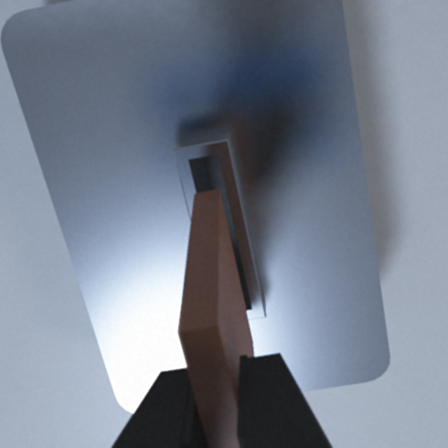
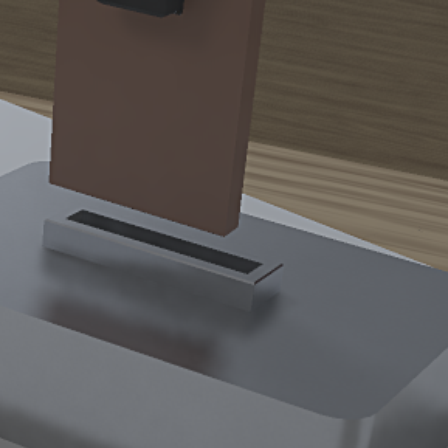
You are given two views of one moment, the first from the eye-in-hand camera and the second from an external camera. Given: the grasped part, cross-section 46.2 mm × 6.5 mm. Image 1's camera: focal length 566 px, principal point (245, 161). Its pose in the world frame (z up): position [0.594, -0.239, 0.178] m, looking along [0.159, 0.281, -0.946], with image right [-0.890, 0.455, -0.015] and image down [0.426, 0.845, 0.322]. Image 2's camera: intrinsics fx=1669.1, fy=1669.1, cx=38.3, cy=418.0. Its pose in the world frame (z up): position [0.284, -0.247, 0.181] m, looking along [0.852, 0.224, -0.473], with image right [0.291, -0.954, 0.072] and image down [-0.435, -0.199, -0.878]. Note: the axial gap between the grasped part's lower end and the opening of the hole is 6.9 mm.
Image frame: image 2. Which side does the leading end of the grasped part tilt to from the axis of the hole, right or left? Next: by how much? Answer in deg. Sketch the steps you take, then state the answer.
Leading end at (141, 205)
30 mm back along its center line: (152, 79)
If it were straight, that would be at (155, 77)
The difference has a component of 2.5 px left
At about 4.57 px/mm, that's 2.5 / 4.57 = 0.5 mm
Its back end leans asin(0.5 / 30) = 1° that way, so its leading end points right
Final answer: right, 1°
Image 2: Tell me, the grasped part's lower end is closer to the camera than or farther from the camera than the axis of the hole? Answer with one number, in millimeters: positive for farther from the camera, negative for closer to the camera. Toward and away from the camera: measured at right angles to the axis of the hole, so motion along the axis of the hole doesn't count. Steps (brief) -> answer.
Image 2: leading end at (141, 205), hole at (162, 240)
Image 1: leading end at (225, 270), hole at (221, 238)
Let g be the gap along the axis, d the offset away from image 2's camera, and s the offset to the right in image 2
s ≈ -5.6 mm
In image 2 it looks 7.4 mm out along the axis: 0.93 g + 0.37 d = 7.4
In image 1 it looks 1.9 mm across the axis (right is positive): -0.7 d - 0.71 s = 1.9
Solving: g = 6.8 mm, d = 3.0 mm
Final answer: 3.0
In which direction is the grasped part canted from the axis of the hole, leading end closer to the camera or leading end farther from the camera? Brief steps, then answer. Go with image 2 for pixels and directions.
Leading end at (141, 205)
30 mm back along its center line: (152, 79)
If it were straight, that would be at (155, 77)
The difference has a component of 2.2 px closer to the camera
At about 1.32 px/mm, that's 2.2 / 1.32 = 1.7 mm
Its back end leans asin(1.7 / 30) = 3° that way, so its leading end points farther from the camera
Final answer: farther
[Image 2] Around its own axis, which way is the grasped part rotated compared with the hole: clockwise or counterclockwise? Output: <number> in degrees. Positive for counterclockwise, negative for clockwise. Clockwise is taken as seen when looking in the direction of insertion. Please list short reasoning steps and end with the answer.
Across its leading end, its midline runs from (56, 179) to (231, 232)
Matched to the hole, that would run from (56, 179) to (231, 232)
So it's rolled about 0°
Final answer: 0
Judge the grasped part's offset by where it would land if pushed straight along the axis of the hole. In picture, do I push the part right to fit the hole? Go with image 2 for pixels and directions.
Yes
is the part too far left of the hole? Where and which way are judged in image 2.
yes
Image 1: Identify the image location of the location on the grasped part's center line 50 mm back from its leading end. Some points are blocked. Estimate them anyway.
(227, 405)
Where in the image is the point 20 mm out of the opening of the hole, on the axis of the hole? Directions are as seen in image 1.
(217, 275)
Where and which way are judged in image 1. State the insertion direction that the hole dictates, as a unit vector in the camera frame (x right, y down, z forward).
[0.02, -0.32, 0.95]
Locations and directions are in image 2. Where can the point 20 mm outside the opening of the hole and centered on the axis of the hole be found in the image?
(171, 157)
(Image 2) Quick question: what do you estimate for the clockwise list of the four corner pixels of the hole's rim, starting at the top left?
(64, 218), (82, 209), (263, 263), (247, 274)
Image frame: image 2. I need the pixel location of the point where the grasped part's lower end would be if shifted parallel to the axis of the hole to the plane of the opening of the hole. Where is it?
(138, 233)
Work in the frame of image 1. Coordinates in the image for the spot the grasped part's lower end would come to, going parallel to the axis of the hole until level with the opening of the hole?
(226, 258)
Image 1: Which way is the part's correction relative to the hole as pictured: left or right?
Left
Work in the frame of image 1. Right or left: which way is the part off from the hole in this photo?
It's off to the right.
